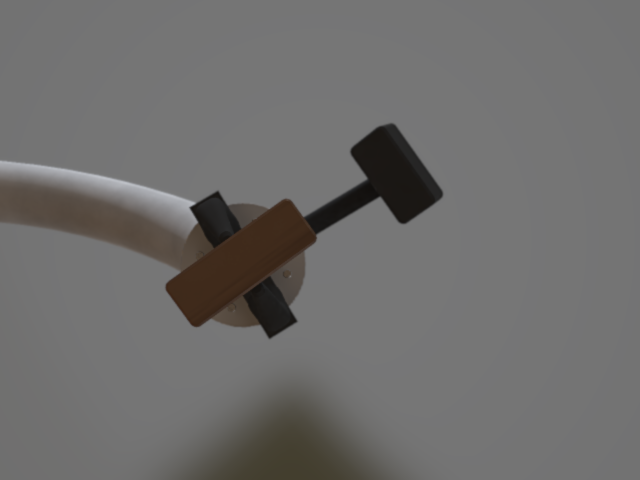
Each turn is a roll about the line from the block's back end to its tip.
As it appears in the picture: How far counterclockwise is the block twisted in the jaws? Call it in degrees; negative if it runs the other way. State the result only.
5
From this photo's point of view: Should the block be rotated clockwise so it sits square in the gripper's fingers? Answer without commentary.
Yes
